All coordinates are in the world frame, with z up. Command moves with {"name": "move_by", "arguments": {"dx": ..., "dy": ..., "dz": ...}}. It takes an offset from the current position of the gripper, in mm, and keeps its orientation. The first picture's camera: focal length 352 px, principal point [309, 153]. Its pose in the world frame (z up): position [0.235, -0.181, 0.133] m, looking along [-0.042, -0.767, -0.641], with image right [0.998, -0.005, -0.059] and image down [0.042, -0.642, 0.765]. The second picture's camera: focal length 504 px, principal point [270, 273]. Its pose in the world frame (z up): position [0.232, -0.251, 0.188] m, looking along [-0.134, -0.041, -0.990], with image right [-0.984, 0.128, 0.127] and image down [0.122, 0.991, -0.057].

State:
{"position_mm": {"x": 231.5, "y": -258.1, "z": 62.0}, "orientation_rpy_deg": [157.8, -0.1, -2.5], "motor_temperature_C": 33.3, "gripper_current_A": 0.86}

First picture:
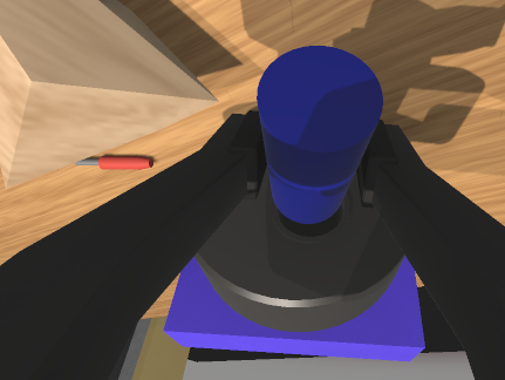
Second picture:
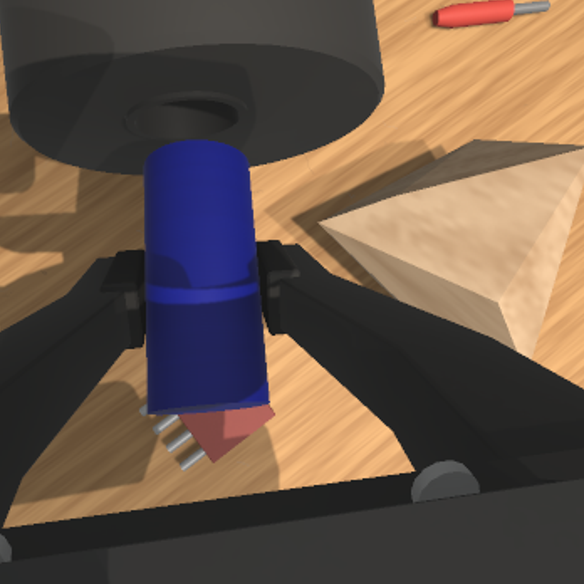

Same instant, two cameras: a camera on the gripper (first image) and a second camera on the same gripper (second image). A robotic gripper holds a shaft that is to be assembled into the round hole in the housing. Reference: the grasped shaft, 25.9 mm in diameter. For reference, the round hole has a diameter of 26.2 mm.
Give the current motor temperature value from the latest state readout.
33.3 C
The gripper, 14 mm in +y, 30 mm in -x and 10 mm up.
{"name": "move_by", "arguments": {"dx": -30.0, "dy": 14.0, "dz": 10.0}}
